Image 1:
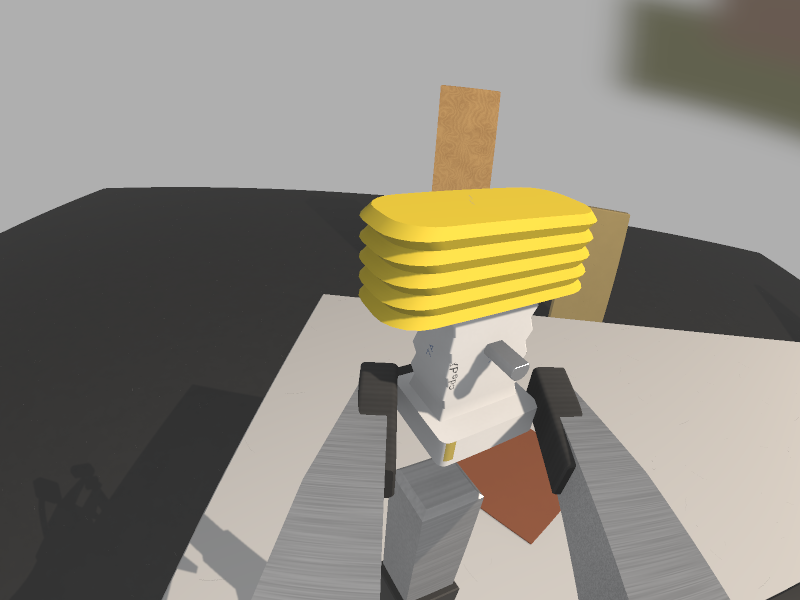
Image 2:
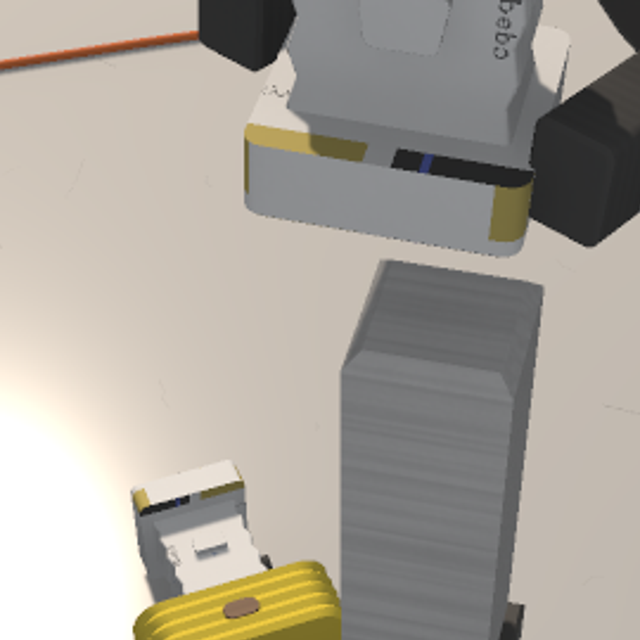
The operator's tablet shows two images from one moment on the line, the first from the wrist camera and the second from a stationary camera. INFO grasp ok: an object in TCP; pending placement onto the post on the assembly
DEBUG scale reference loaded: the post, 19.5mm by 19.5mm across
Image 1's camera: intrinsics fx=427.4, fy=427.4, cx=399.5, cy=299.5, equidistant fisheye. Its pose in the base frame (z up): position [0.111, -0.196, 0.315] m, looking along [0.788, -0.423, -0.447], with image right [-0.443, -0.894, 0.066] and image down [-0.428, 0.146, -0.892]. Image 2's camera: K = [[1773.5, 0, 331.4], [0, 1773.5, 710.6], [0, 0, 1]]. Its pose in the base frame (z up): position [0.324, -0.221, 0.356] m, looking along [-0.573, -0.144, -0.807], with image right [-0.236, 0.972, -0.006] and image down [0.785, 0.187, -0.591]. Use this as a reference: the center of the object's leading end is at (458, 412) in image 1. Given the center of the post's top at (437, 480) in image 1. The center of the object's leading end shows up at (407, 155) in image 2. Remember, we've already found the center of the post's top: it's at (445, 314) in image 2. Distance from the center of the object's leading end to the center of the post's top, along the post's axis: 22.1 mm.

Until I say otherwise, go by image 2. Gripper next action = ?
Tilt the object's top 2 degrees to the left, pivoting on its leading end. Move the object 4.8 mm to the right and 1.6 mm further from the camera. Then guide it straight on.

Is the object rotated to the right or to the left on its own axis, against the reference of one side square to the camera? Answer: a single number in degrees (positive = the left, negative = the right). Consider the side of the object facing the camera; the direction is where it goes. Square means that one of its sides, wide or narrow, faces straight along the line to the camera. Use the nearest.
9

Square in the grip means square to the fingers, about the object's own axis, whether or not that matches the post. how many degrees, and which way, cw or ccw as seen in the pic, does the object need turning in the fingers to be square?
27° cw

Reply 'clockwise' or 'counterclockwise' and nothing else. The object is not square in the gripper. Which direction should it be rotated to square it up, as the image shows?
clockwise

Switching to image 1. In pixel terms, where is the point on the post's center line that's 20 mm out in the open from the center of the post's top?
(447, 429)

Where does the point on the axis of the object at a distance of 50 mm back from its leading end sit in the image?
(489, 221)

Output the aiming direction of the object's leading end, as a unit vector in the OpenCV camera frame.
[-0.05, 0.87, 0.49]

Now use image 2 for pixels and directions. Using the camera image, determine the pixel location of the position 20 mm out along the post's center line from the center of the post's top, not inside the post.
(453, 164)

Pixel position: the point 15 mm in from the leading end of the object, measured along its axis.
(417, 19)

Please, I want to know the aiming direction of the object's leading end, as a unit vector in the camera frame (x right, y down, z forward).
[-0.03, 0.61, 0.79]

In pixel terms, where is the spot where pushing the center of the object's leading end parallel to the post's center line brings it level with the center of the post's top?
(401, 322)

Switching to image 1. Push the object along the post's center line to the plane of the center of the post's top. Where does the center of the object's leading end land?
(446, 469)
